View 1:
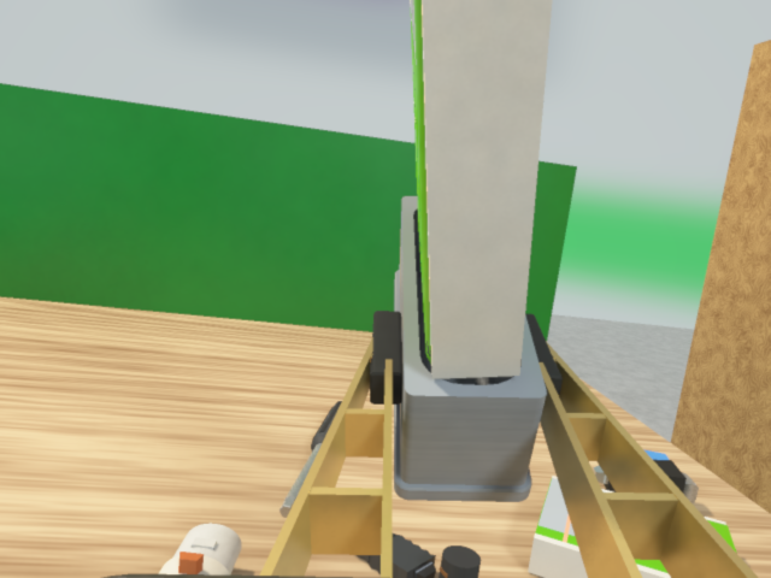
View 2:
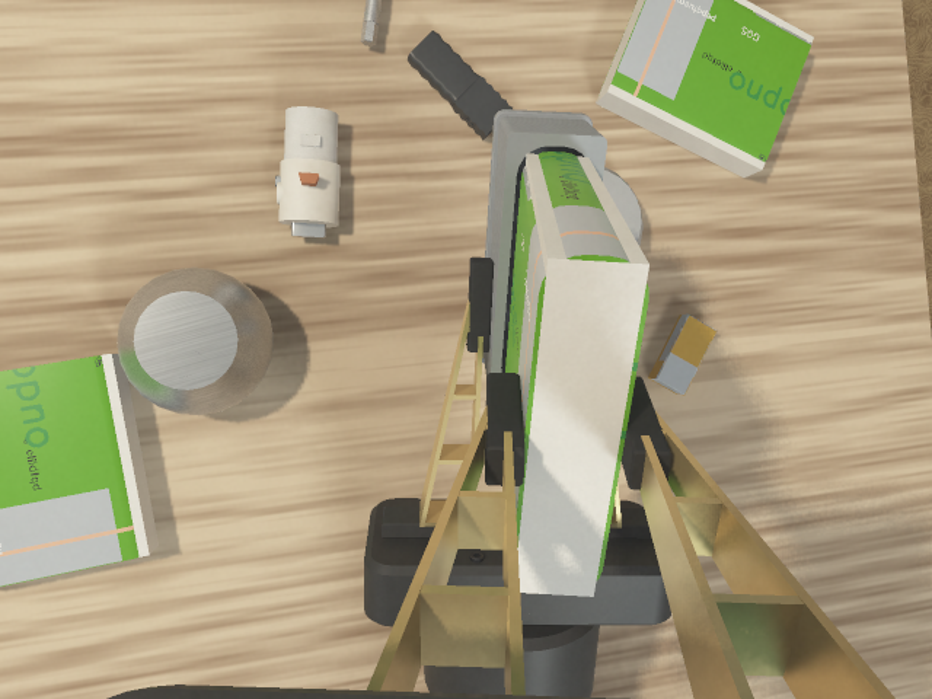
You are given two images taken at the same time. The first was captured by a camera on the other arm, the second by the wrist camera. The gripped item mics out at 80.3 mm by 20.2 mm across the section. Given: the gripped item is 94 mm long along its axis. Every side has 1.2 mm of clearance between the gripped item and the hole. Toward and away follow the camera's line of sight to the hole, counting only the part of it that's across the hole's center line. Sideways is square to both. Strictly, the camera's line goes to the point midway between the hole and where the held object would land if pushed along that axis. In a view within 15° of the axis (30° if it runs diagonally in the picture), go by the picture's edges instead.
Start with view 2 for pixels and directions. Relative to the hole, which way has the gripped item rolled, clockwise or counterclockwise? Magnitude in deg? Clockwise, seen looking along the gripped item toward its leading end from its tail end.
0.0°
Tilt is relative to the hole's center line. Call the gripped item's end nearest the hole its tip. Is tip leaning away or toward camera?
away
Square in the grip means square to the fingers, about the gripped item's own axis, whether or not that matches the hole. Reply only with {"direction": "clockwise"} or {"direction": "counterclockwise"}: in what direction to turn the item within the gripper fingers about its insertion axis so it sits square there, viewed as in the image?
{"direction": "counterclockwise"}
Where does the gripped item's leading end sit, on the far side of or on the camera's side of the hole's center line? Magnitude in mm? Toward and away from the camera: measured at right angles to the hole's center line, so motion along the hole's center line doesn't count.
0 mm
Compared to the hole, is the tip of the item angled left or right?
Right.
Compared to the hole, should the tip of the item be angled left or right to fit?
Left.
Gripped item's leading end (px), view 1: (459, 271)
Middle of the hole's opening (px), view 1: (458, 274)
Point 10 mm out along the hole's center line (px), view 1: (462, 241)
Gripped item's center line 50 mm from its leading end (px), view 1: (461, 77)
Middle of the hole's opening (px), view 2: (543, 279)
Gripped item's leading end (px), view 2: (544, 280)
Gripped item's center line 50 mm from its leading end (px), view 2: (556, 349)
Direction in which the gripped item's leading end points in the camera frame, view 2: [0.02, -0.44, 0.90]
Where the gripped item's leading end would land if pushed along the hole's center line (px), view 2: (544, 279)
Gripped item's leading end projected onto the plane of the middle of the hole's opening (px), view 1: (459, 274)
